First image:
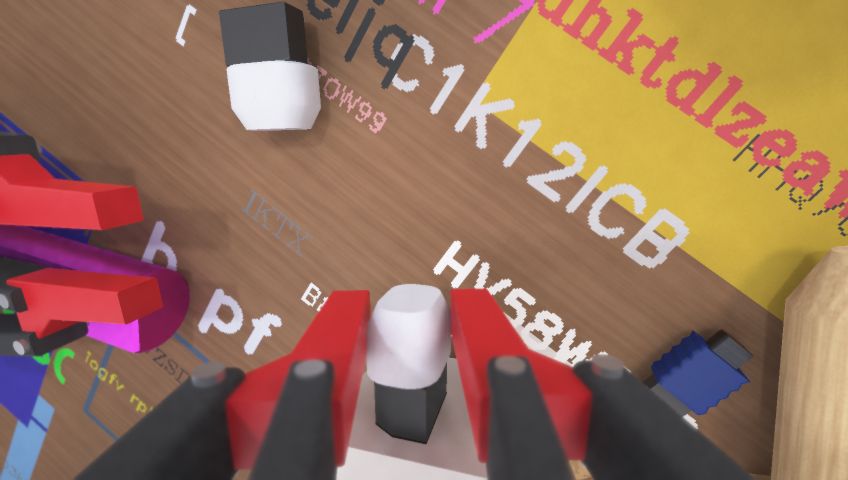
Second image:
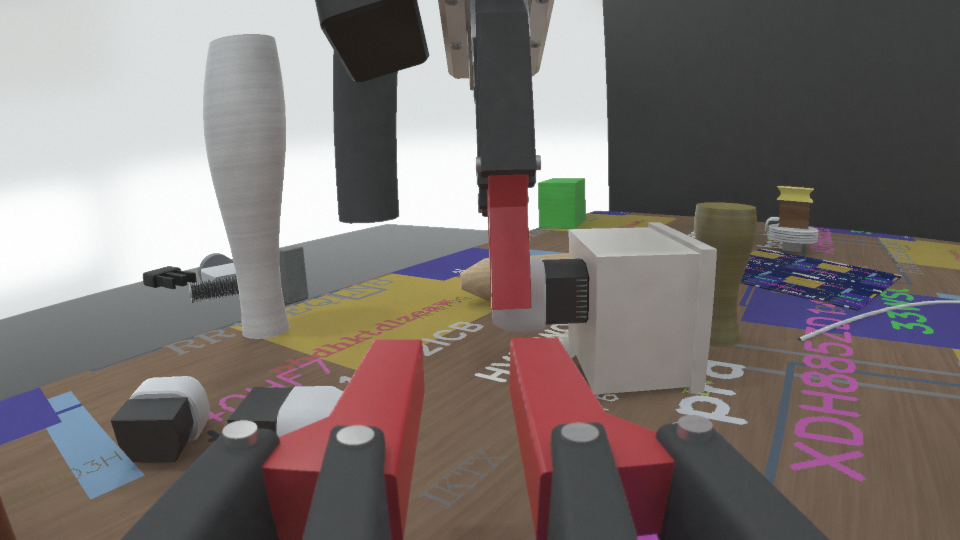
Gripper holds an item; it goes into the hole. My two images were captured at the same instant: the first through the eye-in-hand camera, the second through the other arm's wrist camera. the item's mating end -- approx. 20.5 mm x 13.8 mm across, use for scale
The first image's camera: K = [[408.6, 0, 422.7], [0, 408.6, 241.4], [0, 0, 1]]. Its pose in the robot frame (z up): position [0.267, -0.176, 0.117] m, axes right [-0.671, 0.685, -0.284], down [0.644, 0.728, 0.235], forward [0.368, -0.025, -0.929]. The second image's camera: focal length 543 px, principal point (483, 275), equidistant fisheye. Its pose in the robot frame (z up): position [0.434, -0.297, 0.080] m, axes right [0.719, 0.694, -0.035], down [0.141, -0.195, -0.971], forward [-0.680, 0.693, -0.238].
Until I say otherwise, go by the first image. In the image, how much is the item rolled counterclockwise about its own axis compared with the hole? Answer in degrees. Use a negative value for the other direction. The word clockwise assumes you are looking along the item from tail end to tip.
0
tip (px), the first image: (411, 410)
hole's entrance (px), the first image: (411, 410)
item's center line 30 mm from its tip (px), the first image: (410, 302)
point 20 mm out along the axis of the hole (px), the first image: (410, 340)
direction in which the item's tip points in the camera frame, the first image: [0.00, 0.97, 0.25]
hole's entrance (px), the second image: (584, 292)
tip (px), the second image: (584, 292)
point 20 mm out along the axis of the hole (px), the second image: (525, 295)
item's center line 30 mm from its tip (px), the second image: (495, 296)
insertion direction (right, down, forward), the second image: [1.00, -0.04, 0.00]
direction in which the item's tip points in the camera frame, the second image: [1.00, -0.04, 0.00]
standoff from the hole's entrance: 0.2 mm
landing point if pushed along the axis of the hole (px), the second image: (584, 292)
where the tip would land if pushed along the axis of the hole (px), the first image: (411, 410)
